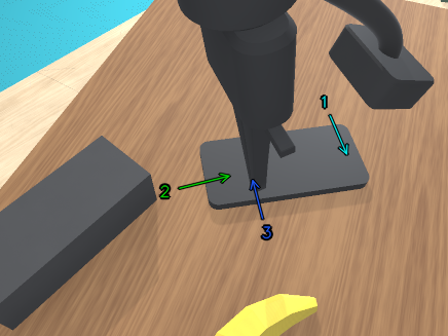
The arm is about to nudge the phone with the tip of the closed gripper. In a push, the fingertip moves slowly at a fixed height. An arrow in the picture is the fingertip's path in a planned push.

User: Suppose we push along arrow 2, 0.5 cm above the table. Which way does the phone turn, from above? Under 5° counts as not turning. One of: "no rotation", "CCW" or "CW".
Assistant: no rotation
